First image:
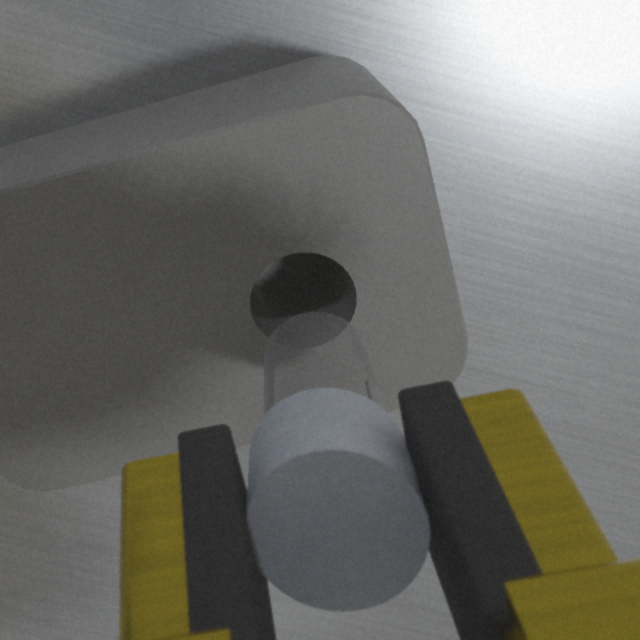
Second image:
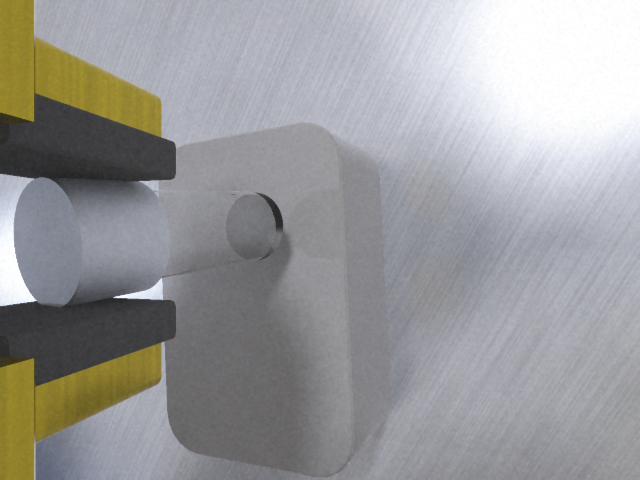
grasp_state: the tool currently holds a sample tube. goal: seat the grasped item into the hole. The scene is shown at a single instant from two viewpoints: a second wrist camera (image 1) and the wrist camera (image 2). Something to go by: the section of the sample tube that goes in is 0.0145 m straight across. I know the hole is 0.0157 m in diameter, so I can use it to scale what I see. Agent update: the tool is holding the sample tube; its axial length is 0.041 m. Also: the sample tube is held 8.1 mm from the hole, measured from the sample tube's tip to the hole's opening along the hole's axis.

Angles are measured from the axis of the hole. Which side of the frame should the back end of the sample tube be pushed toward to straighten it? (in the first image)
Right
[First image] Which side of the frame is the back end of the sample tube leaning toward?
Left
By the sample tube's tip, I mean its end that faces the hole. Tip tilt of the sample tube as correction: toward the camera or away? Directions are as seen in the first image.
As correction, the tip should be tilted 8° toward the camera.
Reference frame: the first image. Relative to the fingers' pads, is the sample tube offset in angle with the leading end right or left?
Right
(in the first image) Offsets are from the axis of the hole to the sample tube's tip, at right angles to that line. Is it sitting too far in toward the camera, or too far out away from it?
Too far out away from it
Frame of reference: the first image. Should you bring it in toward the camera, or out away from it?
In toward the camera
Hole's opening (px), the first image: [303, 301]
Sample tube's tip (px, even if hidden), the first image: [316, 357]
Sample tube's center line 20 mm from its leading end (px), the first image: [324, 427]
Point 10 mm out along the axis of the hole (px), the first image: [313, 334]
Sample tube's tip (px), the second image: [250, 226]
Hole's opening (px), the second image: [253, 226]
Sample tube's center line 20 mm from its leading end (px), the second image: [173, 233]
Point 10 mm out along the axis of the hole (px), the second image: [226, 225]
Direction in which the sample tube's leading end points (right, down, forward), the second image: [0.54, -0.08, 0.84]
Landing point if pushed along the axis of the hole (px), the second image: [271, 227]
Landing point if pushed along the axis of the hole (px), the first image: [307, 329]
